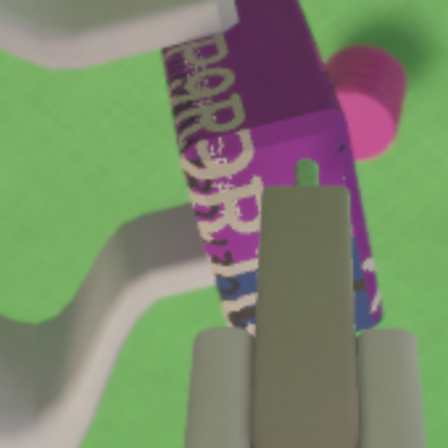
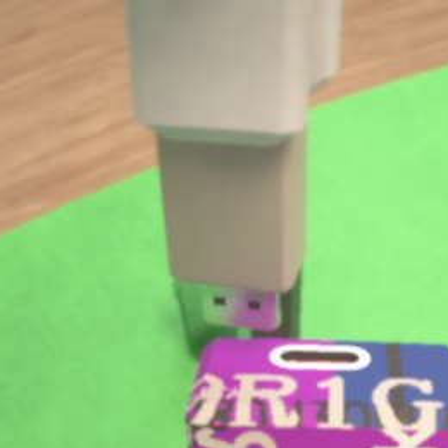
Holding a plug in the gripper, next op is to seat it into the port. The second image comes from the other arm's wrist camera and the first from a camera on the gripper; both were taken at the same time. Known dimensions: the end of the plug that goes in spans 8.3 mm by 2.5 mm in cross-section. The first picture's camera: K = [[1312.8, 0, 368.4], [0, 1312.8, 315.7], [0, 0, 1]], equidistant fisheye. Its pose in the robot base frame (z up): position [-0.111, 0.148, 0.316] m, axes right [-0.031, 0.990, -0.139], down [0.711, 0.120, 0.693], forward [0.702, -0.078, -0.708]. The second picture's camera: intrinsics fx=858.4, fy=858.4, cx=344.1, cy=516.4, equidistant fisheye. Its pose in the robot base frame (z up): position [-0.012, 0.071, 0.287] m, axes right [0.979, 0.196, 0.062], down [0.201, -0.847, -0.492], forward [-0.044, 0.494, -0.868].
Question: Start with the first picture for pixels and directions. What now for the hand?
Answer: Tilt the plug's tail end 10 degrees to the right, pivoting on its leading end. Turn it 10 degrees anticlockwise, as seen from its tail end. Move the plug 8.4 mm further from the camera. Then guide it straight in.
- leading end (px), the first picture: x=305, y=192
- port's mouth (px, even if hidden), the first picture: x=315, y=234
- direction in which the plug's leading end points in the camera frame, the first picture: [-0.03, -0.66, 0.75]
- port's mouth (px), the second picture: x=319, y=357
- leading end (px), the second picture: x=241, y=321
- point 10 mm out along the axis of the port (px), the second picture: x=321, y=273
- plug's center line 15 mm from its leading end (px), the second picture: x=235, y=198
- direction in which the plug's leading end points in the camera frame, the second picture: [-0.04, 0.64, 0.77]
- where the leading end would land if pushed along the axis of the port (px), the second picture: x=242, y=356
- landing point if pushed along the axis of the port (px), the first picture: x=298, y=169
